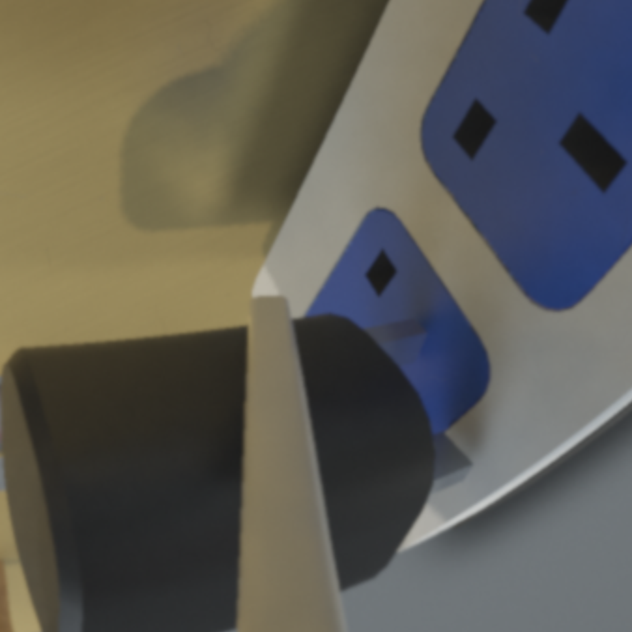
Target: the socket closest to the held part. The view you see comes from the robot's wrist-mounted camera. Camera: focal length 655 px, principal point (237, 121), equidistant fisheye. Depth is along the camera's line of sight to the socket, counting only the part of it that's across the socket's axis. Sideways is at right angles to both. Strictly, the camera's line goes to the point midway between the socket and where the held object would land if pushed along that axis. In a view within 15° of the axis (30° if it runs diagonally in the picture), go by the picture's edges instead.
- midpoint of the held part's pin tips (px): (427, 424)
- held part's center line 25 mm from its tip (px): (300, 464)
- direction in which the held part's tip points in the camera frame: [0.88, 0.03, 0.47]
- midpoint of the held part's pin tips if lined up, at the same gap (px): (374, 353)
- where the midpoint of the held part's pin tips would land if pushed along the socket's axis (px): (432, 422)

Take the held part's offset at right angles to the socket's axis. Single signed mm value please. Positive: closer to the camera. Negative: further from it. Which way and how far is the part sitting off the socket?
7.7

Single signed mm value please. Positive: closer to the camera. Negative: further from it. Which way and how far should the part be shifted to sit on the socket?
-7.7

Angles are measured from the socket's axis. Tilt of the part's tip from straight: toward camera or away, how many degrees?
Away, 2°

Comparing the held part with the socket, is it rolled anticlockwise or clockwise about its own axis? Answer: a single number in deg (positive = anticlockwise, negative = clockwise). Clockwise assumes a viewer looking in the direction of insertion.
18

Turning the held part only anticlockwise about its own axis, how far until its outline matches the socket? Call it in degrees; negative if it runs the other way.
-18
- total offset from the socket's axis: 16.8 mm
